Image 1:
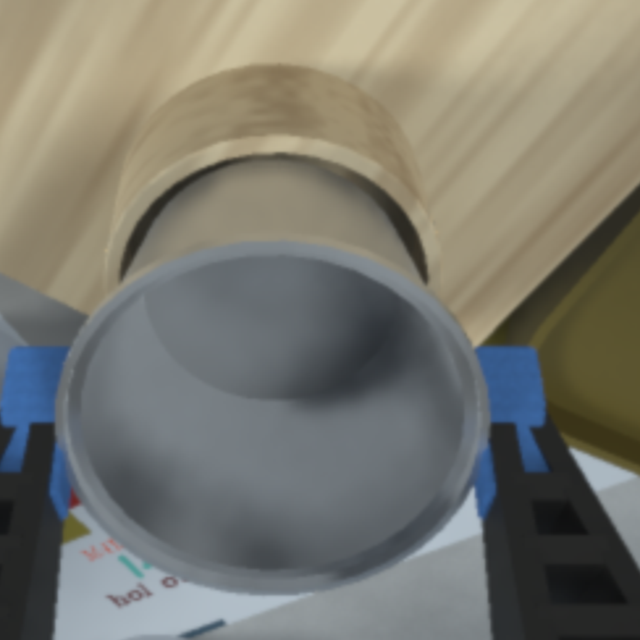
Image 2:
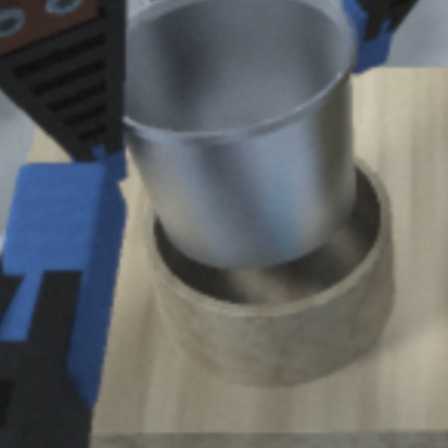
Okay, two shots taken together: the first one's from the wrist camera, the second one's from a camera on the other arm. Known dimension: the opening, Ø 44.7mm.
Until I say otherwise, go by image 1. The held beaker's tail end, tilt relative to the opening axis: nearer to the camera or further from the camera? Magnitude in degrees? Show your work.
If it were straight, the held beaker would be seen about 35° from end-on
It's seen about 27° from end-on
Its tail end leans 35 - 27 = 8° nearer to the camera, so its leading end points further from the camera
Answer: nearer, 8 degrees
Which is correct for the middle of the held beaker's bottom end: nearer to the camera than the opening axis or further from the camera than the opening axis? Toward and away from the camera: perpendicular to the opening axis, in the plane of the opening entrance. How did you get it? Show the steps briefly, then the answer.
Image 1: leading end at (272, 289), opening at (274, 293)
Image 2: leading end at (259, 201), opening at (268, 218)
Let g be the gap along the axis, d the offset away from image 1's camera, and s the offset to the right in image 1
s ≈ -0.2 mm
In image 1 it looks -0.5 mm out along the axis: 0.57 g + 0.82 d = -0.5
In image 2 it looks 3.4 mm out along the axis: 0.68 g - 0.66 d + 0.31 s = 3.4
Solving: g = 2.7 mm, d = -2.5 mm
Answer: nearer
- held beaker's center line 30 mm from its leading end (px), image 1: (272, 409)
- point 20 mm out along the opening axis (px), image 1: (277, 382)
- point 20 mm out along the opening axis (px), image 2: (258, 145)
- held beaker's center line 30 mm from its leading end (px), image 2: (230, 79)
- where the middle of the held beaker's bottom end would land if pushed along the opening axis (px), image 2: (260, 210)
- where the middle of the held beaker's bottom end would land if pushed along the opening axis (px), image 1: (272, 279)
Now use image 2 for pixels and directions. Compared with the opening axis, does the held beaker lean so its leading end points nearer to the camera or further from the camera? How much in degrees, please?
nearer, 6 degrees
